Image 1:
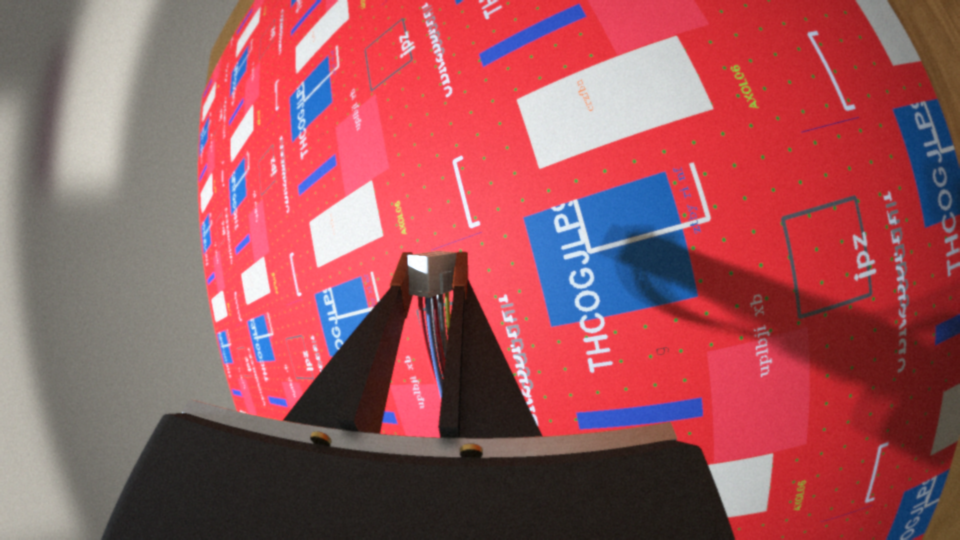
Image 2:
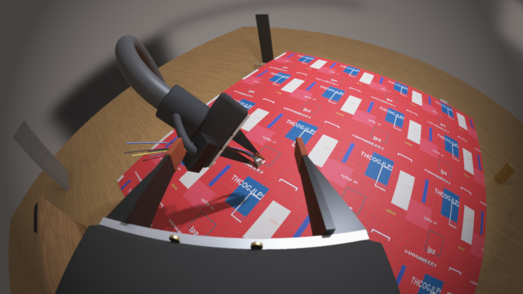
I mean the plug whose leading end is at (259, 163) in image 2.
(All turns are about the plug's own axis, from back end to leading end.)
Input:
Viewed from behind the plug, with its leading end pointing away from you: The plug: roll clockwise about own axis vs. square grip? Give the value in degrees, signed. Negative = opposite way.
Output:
-31

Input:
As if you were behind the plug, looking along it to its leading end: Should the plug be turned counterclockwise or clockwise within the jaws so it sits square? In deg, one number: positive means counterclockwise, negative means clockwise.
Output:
-31
